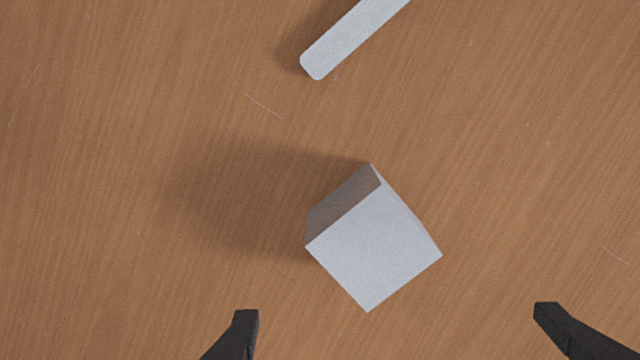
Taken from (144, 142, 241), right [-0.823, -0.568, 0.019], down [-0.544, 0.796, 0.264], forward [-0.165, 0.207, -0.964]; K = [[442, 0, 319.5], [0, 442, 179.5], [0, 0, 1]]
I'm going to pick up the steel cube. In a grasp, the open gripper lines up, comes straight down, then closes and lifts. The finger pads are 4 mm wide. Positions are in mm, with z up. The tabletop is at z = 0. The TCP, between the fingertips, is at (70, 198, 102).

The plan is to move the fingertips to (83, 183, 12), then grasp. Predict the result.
It slips out as the fingers close.

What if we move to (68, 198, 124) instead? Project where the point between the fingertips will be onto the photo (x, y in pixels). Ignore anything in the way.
(414, 355)

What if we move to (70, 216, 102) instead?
(365, 351)
